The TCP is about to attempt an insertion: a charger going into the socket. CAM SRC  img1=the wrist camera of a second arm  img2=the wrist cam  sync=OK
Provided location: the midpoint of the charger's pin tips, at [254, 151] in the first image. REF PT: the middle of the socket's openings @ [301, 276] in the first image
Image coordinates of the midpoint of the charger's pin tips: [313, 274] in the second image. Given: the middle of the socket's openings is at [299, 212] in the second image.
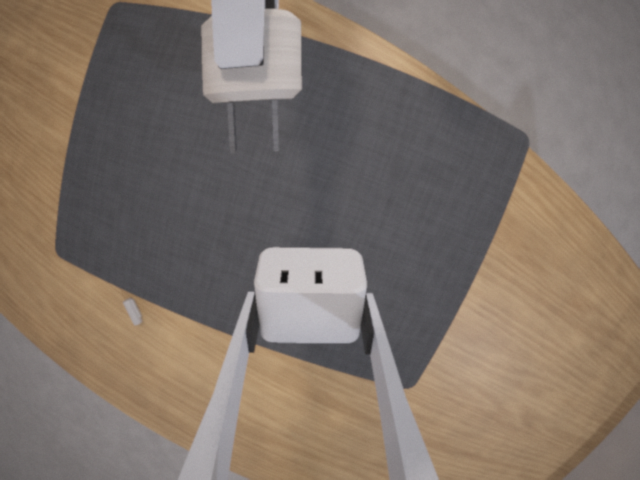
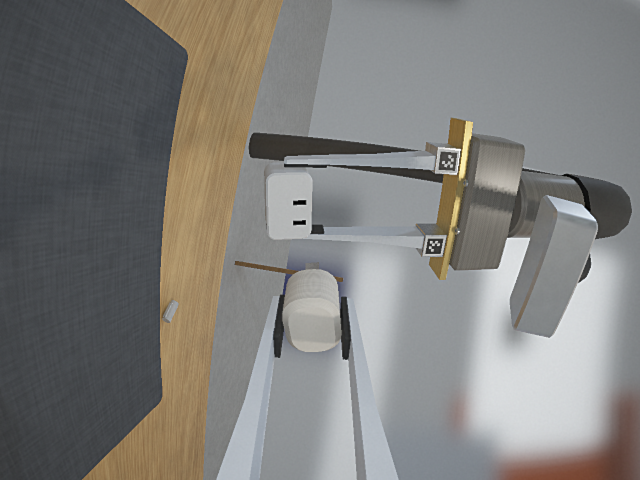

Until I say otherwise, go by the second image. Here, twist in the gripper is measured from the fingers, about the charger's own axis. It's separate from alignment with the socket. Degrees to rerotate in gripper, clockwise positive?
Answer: +8°
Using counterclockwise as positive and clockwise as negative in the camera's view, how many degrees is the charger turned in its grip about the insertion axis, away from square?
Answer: +8°
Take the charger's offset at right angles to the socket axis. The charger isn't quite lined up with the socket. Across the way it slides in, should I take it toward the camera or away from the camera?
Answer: toward
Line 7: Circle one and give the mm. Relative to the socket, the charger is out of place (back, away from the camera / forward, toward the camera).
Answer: Back, away from the camera, 13.4 mm
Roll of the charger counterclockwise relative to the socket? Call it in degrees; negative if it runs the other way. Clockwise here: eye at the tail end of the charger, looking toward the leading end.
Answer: 8
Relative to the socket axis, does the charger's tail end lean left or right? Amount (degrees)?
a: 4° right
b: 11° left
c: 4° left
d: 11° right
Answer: b
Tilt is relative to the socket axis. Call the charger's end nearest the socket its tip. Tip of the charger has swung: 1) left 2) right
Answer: 2
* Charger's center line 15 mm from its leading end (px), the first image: [252, 101]
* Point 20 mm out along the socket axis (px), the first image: [301, 231]
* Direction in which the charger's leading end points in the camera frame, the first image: [0.01, 0.92, 0.40]
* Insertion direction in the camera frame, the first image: [-0.03, 0.83, 0.56]
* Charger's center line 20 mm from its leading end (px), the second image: [313, 299]
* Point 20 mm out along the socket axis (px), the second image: [304, 225]
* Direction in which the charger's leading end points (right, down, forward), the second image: [0.00, -0.45, 0.89]
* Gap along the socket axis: 48.7 mm
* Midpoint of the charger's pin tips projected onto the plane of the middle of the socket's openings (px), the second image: [300, 234]
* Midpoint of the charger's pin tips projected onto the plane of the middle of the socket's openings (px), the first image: [264, 277]
